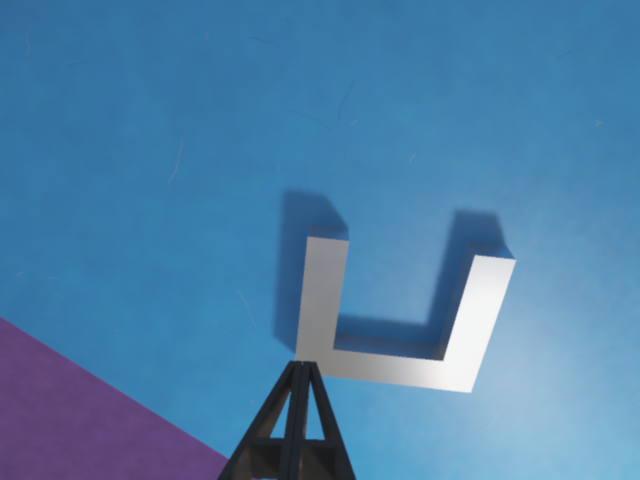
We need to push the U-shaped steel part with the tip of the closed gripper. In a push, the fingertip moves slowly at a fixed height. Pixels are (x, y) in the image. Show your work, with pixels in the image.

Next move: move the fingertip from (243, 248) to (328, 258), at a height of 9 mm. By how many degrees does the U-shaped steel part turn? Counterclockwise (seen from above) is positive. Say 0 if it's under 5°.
Center of mass: (391, 325)
Looking along the push, its line passes 49 mm left of the center of mass.
Pushing on the left turns it clockwise.
Answer: -8
